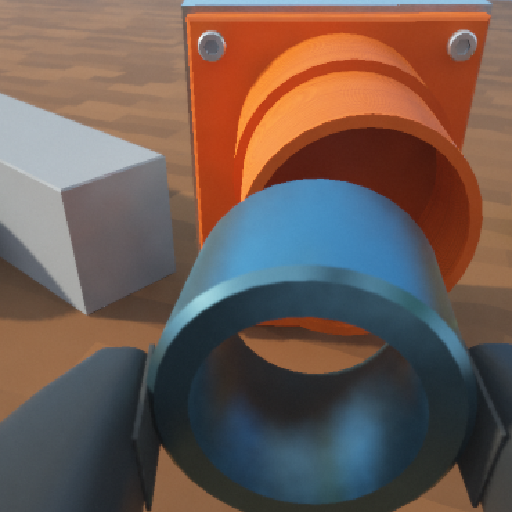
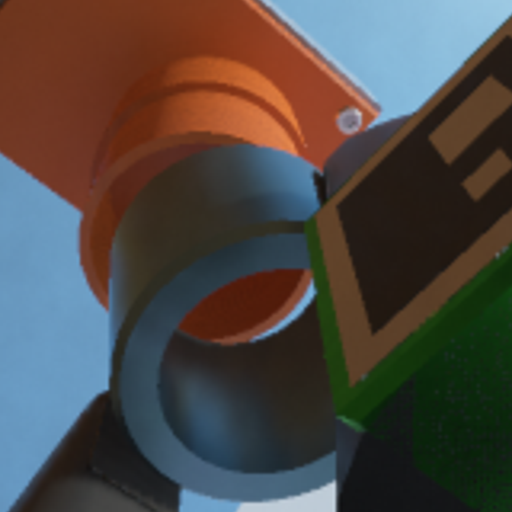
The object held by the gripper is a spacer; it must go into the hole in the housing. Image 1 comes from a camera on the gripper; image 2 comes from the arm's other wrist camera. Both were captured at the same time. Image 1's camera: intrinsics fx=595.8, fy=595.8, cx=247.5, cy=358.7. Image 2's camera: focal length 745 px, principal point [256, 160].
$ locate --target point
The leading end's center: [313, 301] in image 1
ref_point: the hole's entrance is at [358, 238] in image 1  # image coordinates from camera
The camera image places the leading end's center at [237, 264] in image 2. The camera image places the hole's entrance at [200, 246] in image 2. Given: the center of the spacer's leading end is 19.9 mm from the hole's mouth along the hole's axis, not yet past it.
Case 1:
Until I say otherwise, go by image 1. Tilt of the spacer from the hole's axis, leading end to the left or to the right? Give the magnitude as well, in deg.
4° right
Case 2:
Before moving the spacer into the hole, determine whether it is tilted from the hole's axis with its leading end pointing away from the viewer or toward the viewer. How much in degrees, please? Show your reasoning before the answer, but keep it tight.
Leading end at [313, 301]
20 mm back along its center line: [308, 378]
If it were straight, that would be at [323, 389]
The difference has a component of 12.8 px toward the viewer
At about 6.11 px/mm, that's 12.8 / 6.11 = 2.1 mm
Its rear end leans asin(2.1 / 20) = 6° that way, so its leading end points away from the viewer
Final answer: 6° away
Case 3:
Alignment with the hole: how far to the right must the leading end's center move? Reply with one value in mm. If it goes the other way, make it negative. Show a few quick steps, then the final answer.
Leading end at [313, 301], hole at [358, 238]
Gap along the axis ≈ 19.9 mm
Pushed straight in, it lands at [306, 239]
Its miss has a component of 50.7 px to the left
Scale that way ≈ 5.76 px/mm
Offset = 50.7 / 5.76 = 8.8 mm
Final answer: 8.8
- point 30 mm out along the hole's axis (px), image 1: [384, 341]
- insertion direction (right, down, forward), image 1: [0.02, -0.63, 0.78]
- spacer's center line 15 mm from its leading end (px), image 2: [256, 316]
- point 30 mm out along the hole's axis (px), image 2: [197, 344]
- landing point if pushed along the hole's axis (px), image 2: [233, 210]
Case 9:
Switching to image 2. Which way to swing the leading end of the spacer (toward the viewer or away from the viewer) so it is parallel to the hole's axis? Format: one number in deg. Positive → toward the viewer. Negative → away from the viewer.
1
